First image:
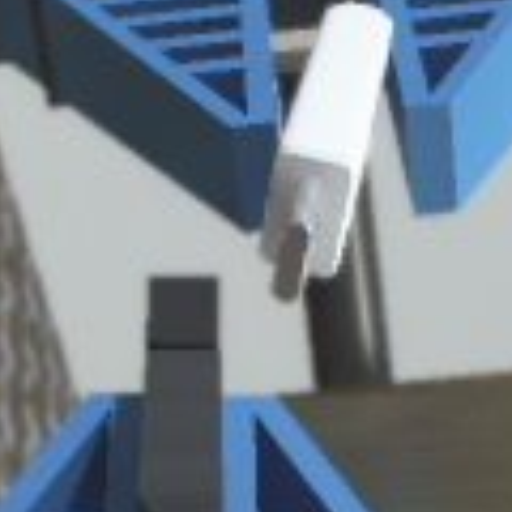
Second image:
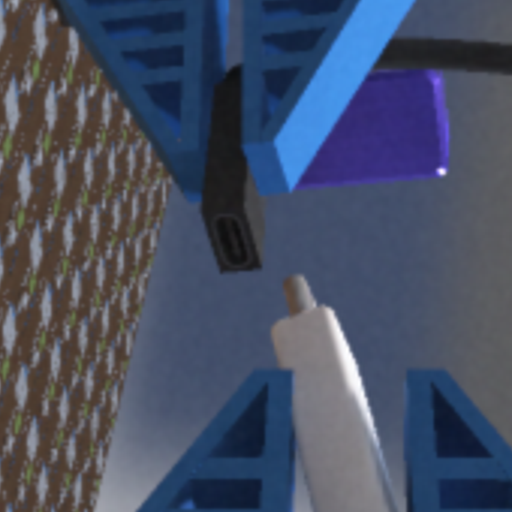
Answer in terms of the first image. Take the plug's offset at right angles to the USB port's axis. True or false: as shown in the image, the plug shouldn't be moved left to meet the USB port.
False

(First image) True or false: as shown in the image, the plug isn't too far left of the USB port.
True

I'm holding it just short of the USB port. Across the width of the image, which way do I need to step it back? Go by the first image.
To the left.

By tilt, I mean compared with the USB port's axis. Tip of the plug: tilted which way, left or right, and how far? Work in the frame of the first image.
13° to the left

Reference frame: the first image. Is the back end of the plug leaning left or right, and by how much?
Right, 13°

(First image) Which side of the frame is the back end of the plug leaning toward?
Right

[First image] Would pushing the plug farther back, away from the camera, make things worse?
Yes

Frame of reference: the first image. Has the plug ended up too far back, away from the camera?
Yes
